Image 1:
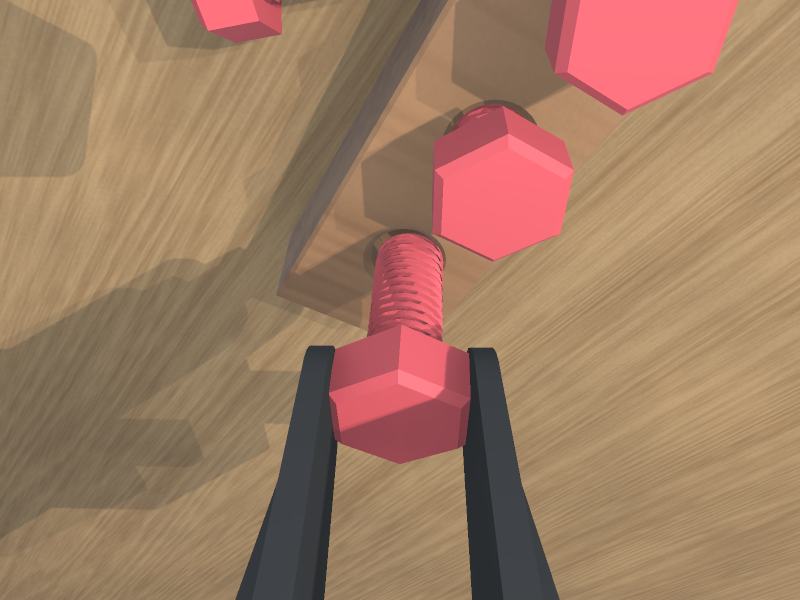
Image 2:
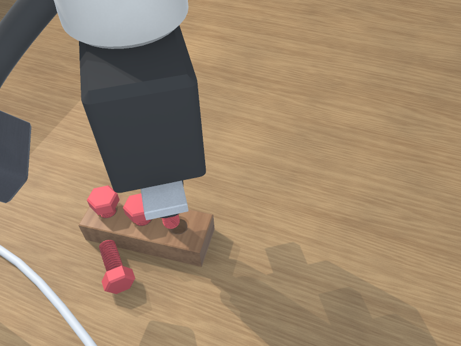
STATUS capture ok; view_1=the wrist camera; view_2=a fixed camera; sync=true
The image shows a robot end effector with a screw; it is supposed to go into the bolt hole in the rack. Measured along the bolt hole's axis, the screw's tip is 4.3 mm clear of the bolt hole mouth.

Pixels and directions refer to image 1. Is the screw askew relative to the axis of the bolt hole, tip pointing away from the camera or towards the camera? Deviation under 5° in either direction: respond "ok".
ok

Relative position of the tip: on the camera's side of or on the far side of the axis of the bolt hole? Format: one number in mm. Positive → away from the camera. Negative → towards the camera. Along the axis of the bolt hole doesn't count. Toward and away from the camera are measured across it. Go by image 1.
-4.4

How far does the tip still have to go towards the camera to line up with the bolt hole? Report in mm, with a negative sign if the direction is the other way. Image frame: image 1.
-4.4

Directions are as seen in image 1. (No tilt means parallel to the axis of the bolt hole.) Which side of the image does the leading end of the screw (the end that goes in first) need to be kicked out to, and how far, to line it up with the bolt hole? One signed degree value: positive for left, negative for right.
2°

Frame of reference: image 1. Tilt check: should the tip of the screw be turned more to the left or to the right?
left

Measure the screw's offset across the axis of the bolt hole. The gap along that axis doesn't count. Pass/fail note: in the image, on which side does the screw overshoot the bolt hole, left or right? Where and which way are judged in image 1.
Right

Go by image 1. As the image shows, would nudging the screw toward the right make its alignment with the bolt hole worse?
Yes
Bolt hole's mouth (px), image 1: (404, 260)
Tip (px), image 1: (409, 257)
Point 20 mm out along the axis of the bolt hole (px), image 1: (402, 339)
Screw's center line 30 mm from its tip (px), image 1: (401, 393)
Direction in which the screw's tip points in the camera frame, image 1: [0.05, -0.69, 0.72]
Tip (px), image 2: (171, 222)
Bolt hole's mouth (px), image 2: (178, 225)
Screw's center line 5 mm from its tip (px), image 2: (170, 218)
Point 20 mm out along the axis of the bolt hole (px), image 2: (175, 208)
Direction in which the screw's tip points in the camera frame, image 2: [0.01, 0.62, 0.78]
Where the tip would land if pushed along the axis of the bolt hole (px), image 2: (172, 225)
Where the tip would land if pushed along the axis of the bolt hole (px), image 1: (410, 242)

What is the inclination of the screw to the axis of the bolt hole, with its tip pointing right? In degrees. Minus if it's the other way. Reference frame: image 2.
0
